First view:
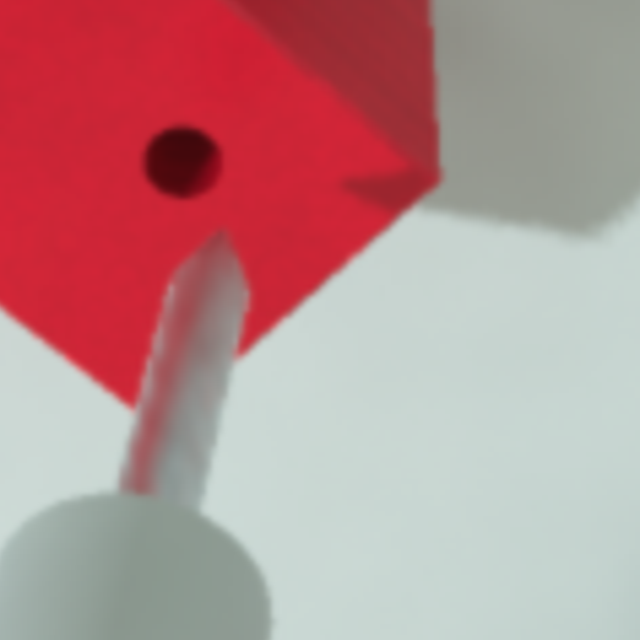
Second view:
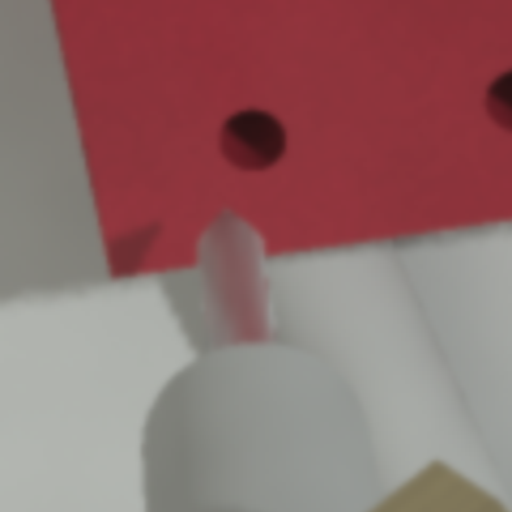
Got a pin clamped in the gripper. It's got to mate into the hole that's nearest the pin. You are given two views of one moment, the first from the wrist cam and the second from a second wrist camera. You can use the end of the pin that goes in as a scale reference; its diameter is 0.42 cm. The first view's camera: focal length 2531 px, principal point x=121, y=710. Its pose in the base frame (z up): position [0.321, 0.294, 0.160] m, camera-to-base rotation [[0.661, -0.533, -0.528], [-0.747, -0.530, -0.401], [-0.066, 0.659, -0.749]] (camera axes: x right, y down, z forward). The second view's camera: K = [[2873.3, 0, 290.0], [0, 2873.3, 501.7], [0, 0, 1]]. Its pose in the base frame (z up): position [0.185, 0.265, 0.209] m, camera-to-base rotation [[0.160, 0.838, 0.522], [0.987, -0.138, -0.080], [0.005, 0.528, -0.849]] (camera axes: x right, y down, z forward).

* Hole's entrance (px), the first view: x=183, y=162
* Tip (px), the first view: x=223, y=232
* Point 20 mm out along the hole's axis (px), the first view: x=164, y=358
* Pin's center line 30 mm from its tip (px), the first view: x=141, y=562
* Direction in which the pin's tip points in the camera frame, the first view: [0.15, -0.64, 0.75]
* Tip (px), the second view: x=225, y=212
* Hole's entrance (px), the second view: x=252, y=140
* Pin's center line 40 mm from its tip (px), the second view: x=263, y=503
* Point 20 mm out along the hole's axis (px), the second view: x=250, y=278
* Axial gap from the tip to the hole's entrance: 7.1 mm
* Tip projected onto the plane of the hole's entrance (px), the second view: x=226, y=165
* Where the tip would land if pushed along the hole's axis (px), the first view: x=228, y=167

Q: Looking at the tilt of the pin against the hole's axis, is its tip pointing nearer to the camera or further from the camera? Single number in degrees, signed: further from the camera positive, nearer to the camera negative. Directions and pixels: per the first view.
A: 0

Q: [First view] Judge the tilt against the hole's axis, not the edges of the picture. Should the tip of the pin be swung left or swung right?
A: It should be swung left.

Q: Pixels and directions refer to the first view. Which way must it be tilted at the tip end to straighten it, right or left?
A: left

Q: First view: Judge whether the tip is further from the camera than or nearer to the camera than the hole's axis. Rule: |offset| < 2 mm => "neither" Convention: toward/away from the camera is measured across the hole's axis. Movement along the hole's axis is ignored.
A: neither

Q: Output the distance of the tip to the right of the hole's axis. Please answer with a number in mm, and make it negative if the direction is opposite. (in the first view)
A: 2.5

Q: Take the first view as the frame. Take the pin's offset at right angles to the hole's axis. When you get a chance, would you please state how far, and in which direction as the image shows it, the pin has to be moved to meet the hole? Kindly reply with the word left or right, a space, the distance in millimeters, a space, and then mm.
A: left 2.5 mm

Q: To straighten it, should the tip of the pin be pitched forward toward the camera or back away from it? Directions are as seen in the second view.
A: The tip should be pitched forward toward the camera.

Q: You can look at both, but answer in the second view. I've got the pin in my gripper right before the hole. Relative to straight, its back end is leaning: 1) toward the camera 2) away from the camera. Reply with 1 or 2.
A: 1
